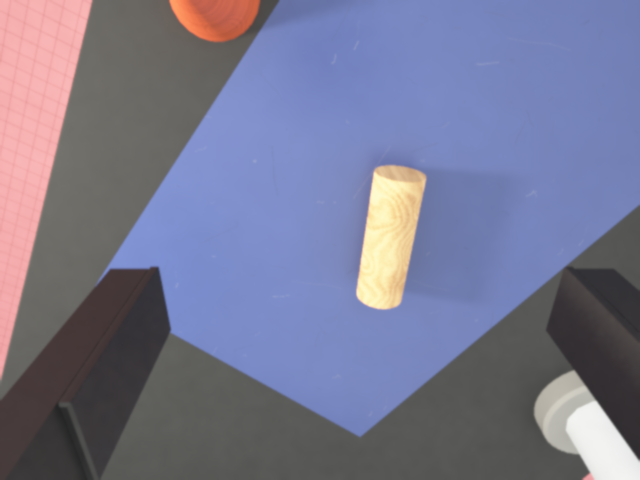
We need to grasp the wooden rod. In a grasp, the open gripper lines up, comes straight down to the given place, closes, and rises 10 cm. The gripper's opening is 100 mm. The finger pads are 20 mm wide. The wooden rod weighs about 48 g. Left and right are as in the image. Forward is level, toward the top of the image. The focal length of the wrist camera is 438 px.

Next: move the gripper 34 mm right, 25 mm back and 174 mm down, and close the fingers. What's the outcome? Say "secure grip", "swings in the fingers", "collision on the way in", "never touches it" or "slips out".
secure grip

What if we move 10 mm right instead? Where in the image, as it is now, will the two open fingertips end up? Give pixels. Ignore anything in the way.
(203, 298) and (591, 298)

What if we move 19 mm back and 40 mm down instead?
(209, 279) and (488, 279)

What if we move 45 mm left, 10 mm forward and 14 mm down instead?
(14, 240) and (376, 240)

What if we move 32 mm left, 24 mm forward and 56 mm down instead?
(115, 147) and (403, 147)
